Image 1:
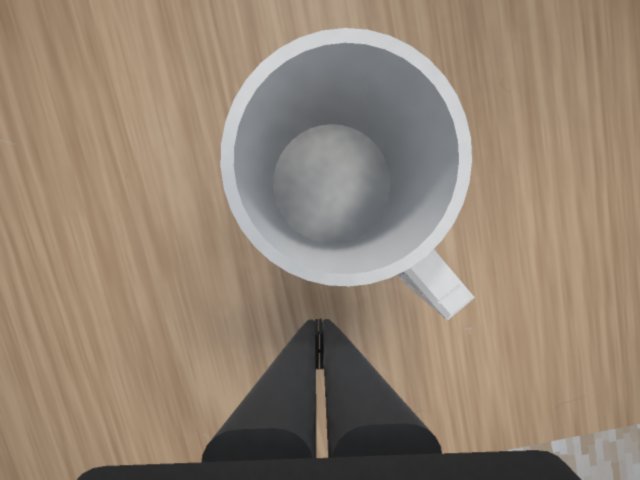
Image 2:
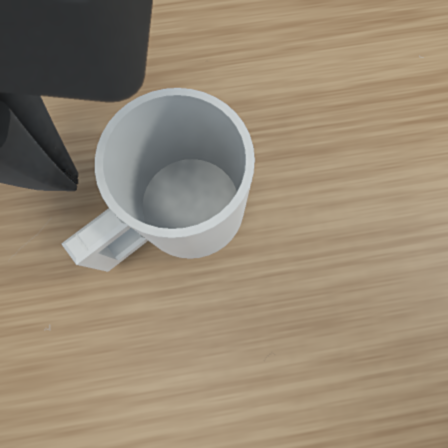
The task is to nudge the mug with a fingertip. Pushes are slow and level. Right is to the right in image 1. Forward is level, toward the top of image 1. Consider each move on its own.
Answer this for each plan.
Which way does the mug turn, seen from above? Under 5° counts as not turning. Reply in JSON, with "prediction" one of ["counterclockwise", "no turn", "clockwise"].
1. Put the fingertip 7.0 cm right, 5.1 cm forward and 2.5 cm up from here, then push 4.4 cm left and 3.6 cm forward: {"prediction": "counterclockwise"}
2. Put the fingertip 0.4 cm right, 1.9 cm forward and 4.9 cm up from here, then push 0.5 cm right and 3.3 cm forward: {"prediction": "no turn"}
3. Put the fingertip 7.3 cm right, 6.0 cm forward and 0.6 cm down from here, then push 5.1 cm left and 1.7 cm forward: {"prediction": "counterclockwise"}
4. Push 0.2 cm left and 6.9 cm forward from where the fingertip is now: {"prediction": "clockwise"}
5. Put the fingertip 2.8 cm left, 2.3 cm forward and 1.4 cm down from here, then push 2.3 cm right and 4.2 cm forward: {"prediction": "clockwise"}
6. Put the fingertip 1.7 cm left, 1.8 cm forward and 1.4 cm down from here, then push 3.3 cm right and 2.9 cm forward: {"prediction": "counterclockwise"}
